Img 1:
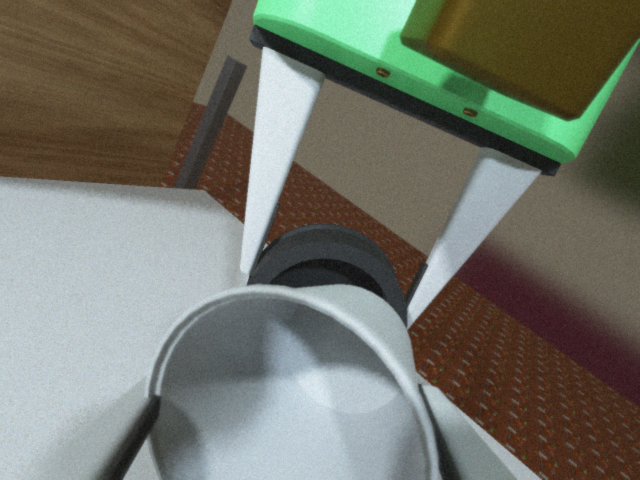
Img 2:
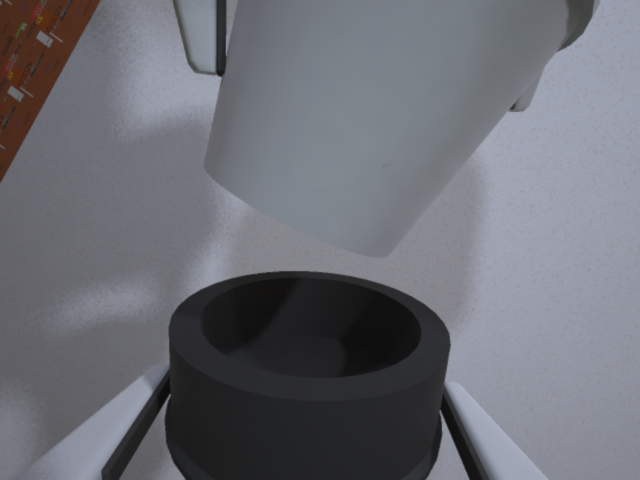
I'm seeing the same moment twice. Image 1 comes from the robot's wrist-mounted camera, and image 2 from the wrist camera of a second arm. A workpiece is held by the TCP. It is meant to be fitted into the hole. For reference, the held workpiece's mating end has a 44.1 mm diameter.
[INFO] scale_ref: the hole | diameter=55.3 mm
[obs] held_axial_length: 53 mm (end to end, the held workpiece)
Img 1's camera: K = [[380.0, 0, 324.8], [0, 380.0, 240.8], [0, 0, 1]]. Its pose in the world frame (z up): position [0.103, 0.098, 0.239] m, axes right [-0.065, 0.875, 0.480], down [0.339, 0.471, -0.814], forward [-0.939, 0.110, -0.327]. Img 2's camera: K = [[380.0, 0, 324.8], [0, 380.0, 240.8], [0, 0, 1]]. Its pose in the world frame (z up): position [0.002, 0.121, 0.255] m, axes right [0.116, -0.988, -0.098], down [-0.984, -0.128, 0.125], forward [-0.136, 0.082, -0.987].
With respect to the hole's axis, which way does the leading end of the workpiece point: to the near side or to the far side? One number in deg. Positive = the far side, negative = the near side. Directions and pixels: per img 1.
11

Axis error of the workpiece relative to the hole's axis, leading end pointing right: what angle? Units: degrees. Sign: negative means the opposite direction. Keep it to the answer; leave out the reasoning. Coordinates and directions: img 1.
20

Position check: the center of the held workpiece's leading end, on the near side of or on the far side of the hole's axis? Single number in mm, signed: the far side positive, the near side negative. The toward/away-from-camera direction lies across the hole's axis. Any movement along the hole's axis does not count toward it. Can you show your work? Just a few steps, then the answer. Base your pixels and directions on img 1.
Img 1: leading end at (344, 350), hole at (323, 323)
Img 2: leading end at (301, 206), hole at (312, 314)
Let g be the gap along the axis, d the offset away from img 1's camera, and s the offset to the right in img 1
s ≈ 6.9 mm
In img 1 it looks 8.9 mm out along the axis: 0.46 g + 0.89 d - 0.04 s = 8.9
In img 2 it looks 23.3 mm out along the axis: 0.91 g + 0.38 d - 0.19 s = 23.3
Solving: g = 29.0 mm, d = -4.7 mm
=> -4.7
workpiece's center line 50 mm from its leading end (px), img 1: (276, 437)
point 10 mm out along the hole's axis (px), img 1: (323, 335)
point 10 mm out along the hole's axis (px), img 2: (314, 277)
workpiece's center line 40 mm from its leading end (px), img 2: (388, 26)
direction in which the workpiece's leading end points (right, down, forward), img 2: [-0.45, 0.87, 0.23]
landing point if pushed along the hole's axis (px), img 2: (294, 325)
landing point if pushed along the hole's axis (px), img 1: (339, 311)

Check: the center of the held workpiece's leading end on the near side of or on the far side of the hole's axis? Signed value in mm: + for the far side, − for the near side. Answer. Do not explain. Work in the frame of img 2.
-7.1

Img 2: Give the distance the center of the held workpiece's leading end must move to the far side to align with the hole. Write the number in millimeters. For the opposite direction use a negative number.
7.1
